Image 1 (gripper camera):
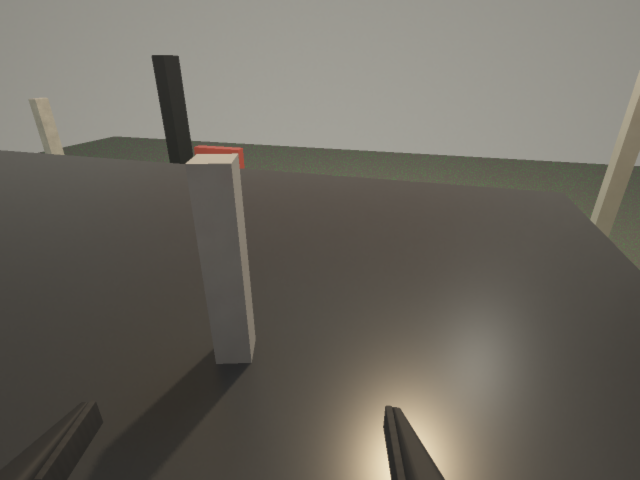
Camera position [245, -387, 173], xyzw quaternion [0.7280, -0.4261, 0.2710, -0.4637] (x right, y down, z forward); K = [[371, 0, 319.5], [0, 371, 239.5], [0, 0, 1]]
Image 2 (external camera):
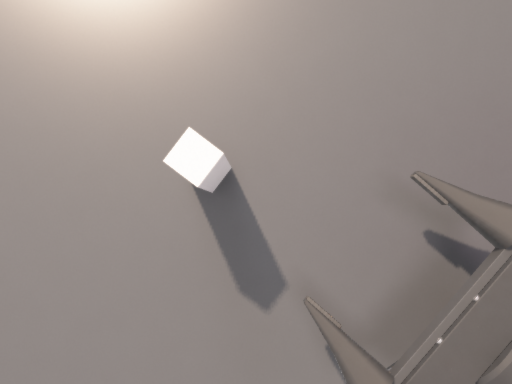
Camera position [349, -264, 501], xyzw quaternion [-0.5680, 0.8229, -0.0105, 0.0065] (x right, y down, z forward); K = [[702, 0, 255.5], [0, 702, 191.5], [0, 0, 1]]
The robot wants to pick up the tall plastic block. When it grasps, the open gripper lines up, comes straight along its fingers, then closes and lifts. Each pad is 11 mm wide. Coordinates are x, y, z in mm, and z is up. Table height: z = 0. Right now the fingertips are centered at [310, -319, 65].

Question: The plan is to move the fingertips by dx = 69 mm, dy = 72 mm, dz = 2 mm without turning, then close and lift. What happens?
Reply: It's held firmly, and lifts cleanly.

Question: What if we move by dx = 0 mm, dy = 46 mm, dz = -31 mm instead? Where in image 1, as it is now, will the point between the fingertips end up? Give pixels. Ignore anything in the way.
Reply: [164, 419]
